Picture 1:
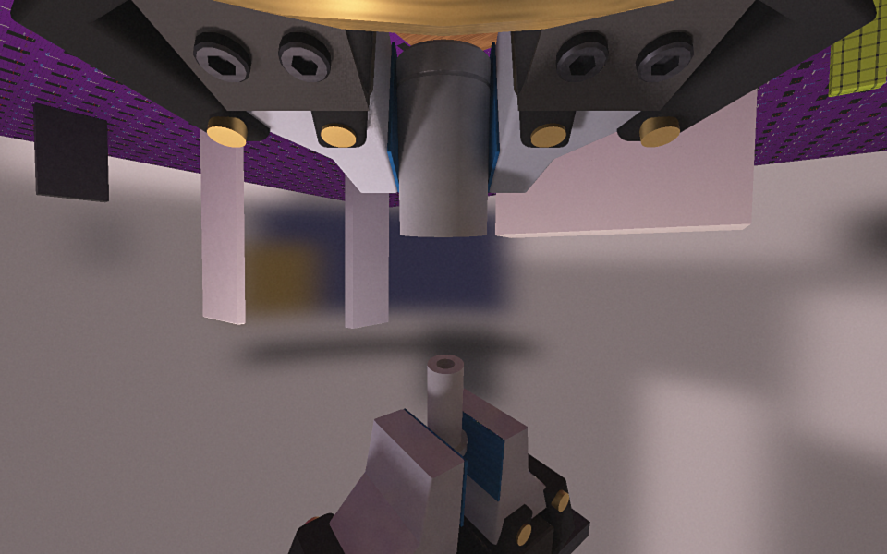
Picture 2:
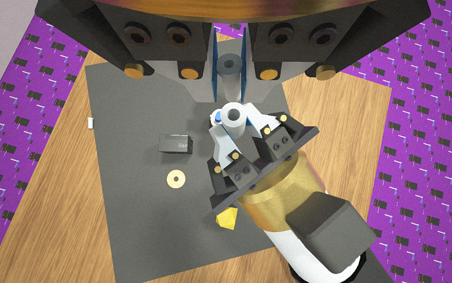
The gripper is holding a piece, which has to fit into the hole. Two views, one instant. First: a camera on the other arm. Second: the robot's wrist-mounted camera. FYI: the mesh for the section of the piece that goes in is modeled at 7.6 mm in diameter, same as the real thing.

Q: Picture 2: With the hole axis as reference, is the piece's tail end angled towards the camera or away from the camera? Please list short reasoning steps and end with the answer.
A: Tip at (233, 95)
20 mm back along its center line: (229, 65)
If it were straight, that would be at (232, 70)
The difference has a component of 5.0 px away from the camera
At about 2.31 px/mm, that's 5.0 / 2.31 = 2.2 mm
Its tail end leans asin(2.2 / 20) = 6° that way, so its tip points towards the camera
Answer: away
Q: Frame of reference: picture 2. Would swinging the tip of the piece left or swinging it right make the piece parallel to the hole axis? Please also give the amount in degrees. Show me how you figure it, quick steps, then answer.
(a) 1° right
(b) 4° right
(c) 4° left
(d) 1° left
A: Tip at (233, 95)
20 mm back along its center line: (229, 65)
If it were straight, that would be at (232, 70)
The difference has a component of 3.5 px left
At about 2.64 px/mm, that's 3.5 / 2.64 = 1.3 mm
Its tail end leans asin(1.3 / 20) = 4° that way, so its tip points right
Answer: c
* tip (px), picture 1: (445, 363)
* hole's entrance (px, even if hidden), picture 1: (443, 234)
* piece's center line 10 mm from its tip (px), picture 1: (445, 404)
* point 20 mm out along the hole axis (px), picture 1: (443, 331)
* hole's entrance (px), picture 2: (233, 114)
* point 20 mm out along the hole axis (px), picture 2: (233, 99)
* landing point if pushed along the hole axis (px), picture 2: (233, 116)
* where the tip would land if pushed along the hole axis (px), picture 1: (445, 234)
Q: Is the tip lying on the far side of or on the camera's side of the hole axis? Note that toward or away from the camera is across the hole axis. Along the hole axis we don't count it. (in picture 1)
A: camera's side
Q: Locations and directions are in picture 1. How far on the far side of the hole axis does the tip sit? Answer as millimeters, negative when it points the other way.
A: -1.0
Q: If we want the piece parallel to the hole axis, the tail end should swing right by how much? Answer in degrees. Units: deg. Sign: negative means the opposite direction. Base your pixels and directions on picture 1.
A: 1
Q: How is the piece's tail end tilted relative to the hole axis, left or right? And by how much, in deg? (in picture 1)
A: 1° left
